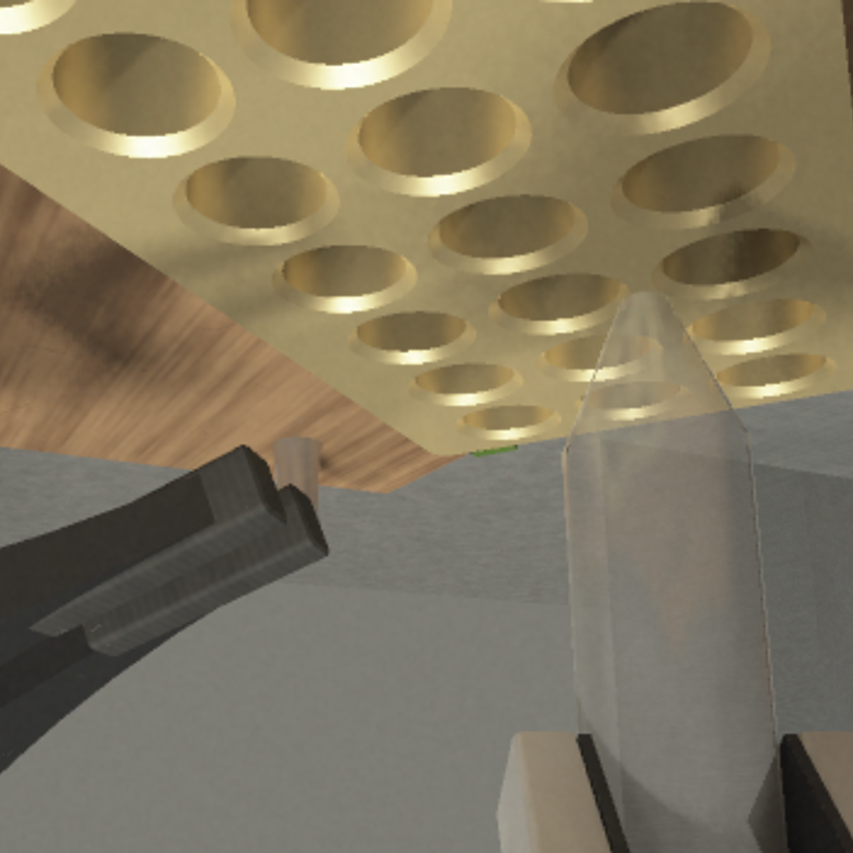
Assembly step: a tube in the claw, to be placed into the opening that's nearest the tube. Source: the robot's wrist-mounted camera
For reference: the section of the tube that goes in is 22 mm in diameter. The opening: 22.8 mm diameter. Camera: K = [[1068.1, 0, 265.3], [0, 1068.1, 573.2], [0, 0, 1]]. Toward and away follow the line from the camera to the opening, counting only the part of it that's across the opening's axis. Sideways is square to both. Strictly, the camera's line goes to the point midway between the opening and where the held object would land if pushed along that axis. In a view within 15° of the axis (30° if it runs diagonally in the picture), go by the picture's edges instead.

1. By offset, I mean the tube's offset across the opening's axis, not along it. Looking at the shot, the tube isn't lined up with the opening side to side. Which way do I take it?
Right

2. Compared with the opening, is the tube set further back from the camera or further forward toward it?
Further back

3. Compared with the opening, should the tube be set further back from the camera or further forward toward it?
Further forward

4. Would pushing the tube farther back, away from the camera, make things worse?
Yes
